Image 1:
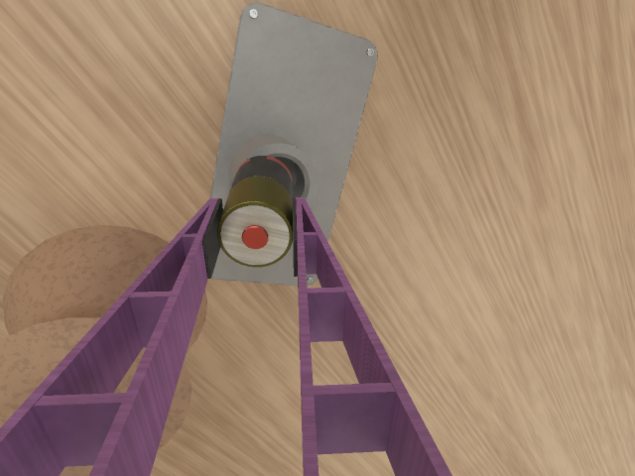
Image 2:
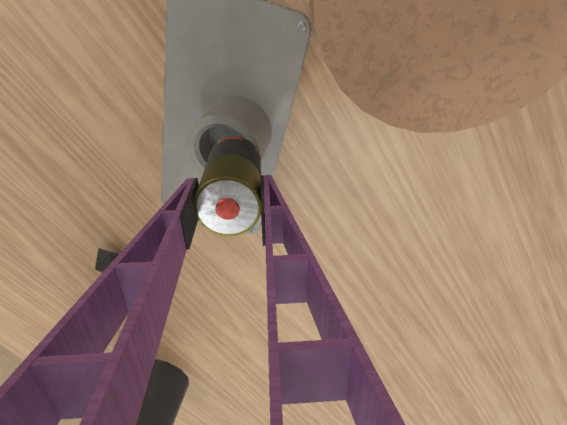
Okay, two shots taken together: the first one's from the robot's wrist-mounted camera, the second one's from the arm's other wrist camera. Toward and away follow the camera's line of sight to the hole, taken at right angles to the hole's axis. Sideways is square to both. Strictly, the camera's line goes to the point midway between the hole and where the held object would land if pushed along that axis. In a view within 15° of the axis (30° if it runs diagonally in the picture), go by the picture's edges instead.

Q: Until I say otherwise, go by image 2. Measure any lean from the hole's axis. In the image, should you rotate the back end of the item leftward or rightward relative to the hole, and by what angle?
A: Leftward, 7°

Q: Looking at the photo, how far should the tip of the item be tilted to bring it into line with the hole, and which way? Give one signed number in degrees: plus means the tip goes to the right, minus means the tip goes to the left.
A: 7°

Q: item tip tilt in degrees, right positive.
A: -7

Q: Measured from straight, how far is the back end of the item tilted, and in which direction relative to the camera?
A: 13°, toward the camera

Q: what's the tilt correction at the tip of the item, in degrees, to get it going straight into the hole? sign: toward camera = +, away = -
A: +13°

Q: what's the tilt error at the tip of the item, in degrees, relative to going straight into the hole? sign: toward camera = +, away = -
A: -13°

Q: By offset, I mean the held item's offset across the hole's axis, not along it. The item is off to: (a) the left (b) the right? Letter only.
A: b
